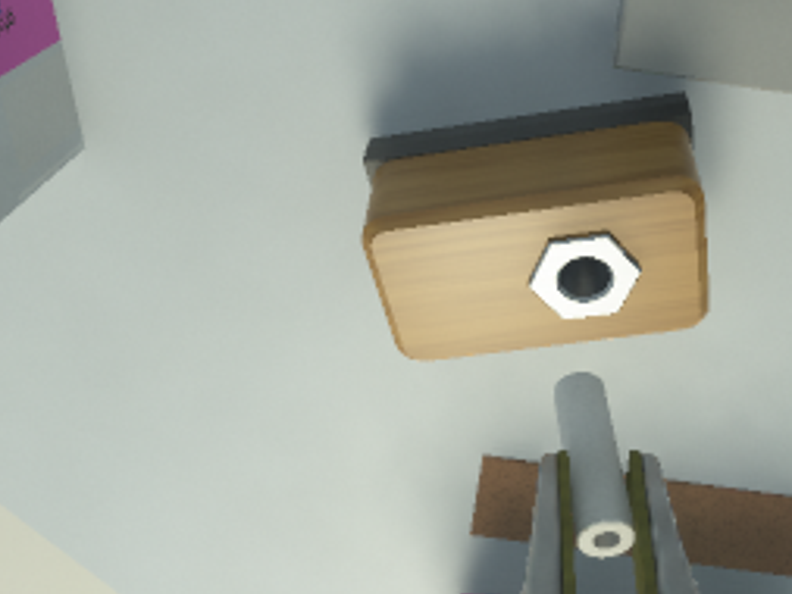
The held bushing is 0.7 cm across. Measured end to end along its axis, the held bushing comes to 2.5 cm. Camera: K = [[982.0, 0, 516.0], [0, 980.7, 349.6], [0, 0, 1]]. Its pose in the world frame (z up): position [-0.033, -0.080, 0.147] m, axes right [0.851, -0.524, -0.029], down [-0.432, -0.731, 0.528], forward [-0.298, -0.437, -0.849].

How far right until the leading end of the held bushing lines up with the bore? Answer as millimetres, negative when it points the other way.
+2
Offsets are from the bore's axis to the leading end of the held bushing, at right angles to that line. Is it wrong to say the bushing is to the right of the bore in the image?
Yes
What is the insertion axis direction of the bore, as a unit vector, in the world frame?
[0.07, 0.16, -0.98]
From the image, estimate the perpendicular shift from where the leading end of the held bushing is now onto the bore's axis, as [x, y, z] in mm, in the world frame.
[1.8, -1.0, 0.0]
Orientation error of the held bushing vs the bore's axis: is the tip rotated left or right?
Left
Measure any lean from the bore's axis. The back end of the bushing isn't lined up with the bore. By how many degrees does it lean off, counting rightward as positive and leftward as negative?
+5°
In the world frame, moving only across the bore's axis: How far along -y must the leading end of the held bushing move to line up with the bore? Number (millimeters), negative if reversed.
+1
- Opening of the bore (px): [585, 280]
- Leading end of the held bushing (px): [578, 390]
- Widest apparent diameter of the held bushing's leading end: 51 px
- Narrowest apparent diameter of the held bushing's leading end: 36 px
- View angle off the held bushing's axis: 45°
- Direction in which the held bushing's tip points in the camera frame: [-0.08, -0.67, 0.74]
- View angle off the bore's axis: 38°
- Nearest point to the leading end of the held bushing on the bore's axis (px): [594, 390]
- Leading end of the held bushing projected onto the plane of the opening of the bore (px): [571, 280]
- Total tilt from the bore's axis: 5°
